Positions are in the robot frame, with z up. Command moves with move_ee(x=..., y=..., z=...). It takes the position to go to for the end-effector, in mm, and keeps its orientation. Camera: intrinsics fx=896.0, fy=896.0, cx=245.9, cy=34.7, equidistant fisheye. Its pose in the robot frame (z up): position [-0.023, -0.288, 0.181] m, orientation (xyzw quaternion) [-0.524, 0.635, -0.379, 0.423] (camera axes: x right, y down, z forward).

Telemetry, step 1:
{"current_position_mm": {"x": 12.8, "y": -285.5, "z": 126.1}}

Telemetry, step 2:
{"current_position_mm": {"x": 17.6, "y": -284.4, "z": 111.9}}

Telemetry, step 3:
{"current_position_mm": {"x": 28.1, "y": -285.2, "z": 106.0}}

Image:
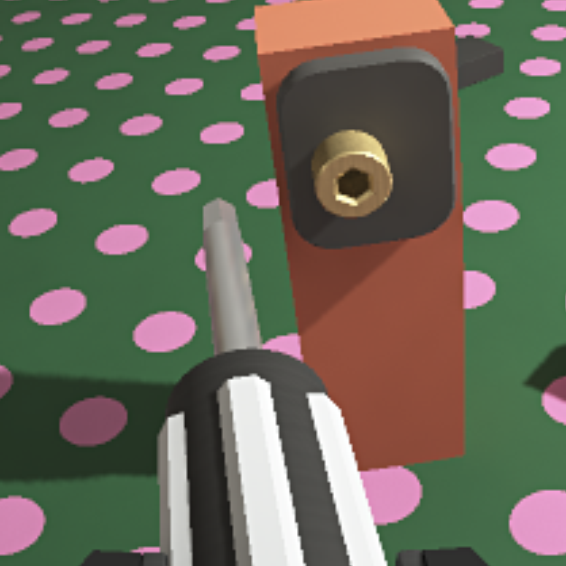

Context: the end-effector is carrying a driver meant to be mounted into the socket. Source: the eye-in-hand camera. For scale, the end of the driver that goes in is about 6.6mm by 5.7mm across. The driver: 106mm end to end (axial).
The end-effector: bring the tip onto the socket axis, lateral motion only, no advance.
move_ee(x=26.1, y=-310.4, z=103.0)

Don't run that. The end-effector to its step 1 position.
move_ee(x=12.8, y=-285.5, z=126.1)
